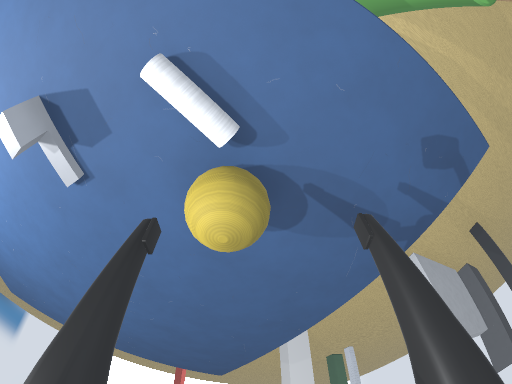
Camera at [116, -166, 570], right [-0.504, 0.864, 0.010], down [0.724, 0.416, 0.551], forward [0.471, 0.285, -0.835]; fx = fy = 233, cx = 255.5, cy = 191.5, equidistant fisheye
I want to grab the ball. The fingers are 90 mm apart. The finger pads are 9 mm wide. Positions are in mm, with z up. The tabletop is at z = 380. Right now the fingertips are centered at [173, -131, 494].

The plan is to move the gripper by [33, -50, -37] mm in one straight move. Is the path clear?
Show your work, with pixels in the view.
Path of the gripper's tip: [257, 224] to [157, 187]
Height above the table: 114 mm to 78 mm
Nothing is in the way.
Answer: Yes
